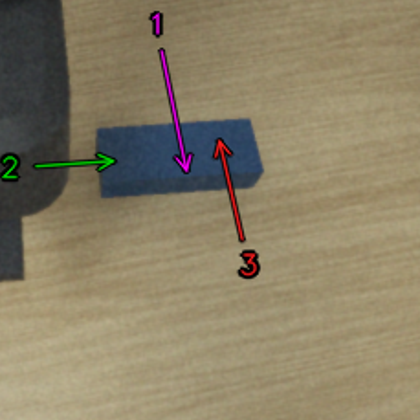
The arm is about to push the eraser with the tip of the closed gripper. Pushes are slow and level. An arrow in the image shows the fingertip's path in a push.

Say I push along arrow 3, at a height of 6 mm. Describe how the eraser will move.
It slides, and turns counterclockwise by about 45° (seen from above).
